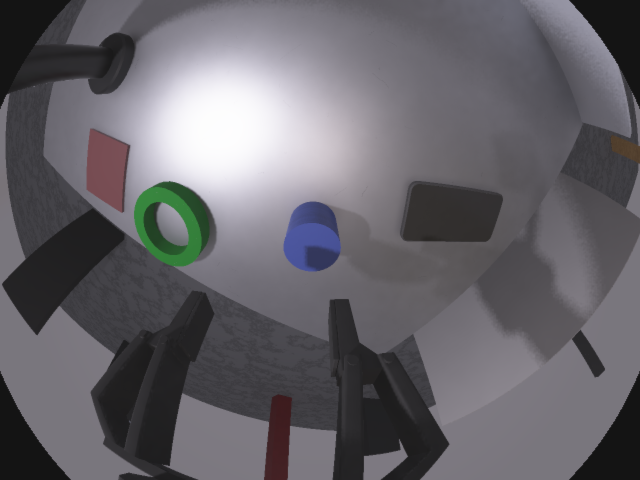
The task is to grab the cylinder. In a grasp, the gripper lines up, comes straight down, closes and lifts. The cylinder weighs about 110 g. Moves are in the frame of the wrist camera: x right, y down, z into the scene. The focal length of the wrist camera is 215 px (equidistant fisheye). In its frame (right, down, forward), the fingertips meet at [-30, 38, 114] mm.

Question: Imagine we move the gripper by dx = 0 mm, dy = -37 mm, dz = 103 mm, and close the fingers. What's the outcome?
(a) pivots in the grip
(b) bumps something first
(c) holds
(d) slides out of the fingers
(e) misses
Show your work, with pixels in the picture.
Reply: Open fingertips: [256, 240] and [324, 241]
Their height above the table: 38 mm
Way in: a finger hits the cylinder at [327, 242].
Answer: b

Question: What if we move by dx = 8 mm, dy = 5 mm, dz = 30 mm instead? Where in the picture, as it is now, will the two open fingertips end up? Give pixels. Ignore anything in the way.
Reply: [239, 299] and [337, 303]

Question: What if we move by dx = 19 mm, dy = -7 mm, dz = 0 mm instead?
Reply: [237, 293] and [362, 297]

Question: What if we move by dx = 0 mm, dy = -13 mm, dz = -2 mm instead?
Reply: [207, 283] and [329, 289]

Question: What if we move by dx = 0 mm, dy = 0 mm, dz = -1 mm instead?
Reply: [210, 303] and [328, 310]
